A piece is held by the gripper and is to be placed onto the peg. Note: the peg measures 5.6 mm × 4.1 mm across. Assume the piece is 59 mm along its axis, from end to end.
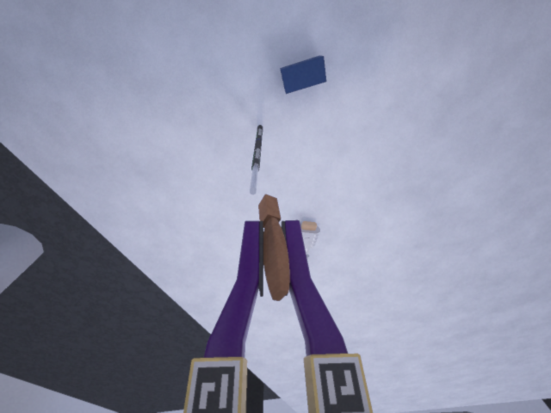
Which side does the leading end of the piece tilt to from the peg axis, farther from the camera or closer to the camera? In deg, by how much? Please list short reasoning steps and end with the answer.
Leading end at x=267, y=201
50 mm back along its center line: x=277, y=274
If it were straight, that would be at x=266, y=270
The difference has a component of 4.5 px farther from the camera
At about 1.54 px/mm, that's 4.5 / 1.54 = 2.9 mm
Its tail end leans asin(2.9 / 50) = 3° that way, so its leading end points closer to the camera
Answer: Closer, 3 degrees
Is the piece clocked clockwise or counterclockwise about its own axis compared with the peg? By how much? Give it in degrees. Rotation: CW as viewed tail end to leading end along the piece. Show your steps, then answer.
Across its leading end, its midline runs from x=261, y=199 to x=273, y=203
Matched to the peg, that would run from x=260, y=201 to x=274, y=201
So it's rolled about 23° clockwise
Answer: Clockwise, 23 degrees
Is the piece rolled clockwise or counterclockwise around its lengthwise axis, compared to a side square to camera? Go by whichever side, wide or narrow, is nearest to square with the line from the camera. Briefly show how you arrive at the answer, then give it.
Across its leading end, its midline runs from x=261, y=199 to x=273, y=203
Square to the camera, that would run from x=260, y=202 to x=274, y=200
So it's rolled about 34° clockwise
Answer: Clockwise
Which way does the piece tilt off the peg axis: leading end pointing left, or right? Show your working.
Leading end at x=267, y=201
50 mm back along its center line: x=277, y=274
If it were straight, that would be at x=266, y=270
The difference has a component of 11.3 px right
At about 2.4 px/mm, that's 11.3 / 2.4 = 4.7 mm
Its tail end leans asin(4.7 / 50) = 5° that way, so its leading end points left
Answer: Left
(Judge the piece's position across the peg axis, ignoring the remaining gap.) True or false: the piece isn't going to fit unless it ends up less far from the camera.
True
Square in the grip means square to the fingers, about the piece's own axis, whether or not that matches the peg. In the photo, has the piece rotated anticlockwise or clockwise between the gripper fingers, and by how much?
It has rotated 28° clockwise between the fingers.
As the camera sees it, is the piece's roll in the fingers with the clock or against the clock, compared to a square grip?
with the clock
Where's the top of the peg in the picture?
x=252, y=191
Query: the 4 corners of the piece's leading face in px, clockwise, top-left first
x=265, y=193, x=277, y=197, x=269, y=209, x=257, y=205
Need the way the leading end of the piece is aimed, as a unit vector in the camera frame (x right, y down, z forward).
[-0.10, -0.63, 0.77]
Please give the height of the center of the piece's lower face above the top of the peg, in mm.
9.0 mm
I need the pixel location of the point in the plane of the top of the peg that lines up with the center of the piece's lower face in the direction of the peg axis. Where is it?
x=267, y=193
